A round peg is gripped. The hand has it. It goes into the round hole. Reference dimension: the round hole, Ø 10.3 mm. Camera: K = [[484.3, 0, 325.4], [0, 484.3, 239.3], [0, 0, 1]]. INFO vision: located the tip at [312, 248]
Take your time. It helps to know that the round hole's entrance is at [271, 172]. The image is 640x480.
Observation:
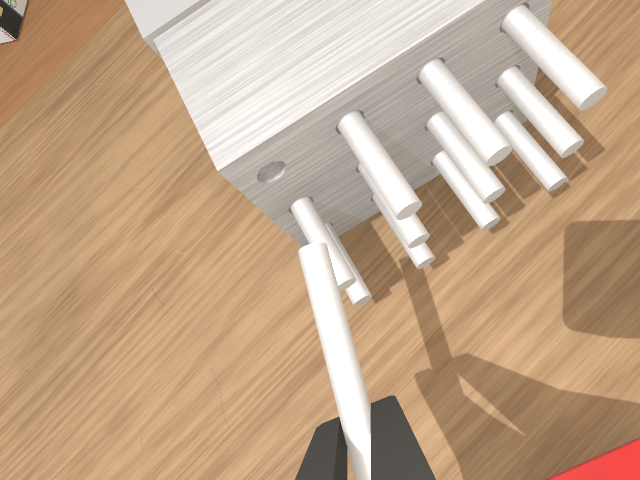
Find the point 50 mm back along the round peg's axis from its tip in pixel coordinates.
[361, 434]
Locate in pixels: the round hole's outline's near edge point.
[267, 163]
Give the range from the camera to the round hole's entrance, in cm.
15.6 cm
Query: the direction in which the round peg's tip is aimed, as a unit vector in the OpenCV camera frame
[-0.25, -0.91, 0.32]
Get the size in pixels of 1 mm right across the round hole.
3.2
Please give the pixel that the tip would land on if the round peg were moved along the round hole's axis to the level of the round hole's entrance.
[266, 163]
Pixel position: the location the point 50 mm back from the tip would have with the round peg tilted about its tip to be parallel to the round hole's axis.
[404, 416]
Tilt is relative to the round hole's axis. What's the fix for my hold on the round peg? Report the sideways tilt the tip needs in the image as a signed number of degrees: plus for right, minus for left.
-13°
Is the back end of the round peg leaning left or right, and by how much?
Left, 13°
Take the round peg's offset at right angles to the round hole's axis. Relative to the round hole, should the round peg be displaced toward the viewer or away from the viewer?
Away from the viewer
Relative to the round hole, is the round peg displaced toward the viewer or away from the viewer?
Toward the viewer
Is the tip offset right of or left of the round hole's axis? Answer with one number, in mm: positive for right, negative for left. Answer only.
-0.3
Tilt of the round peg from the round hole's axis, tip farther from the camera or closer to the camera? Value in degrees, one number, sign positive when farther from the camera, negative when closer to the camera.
-5
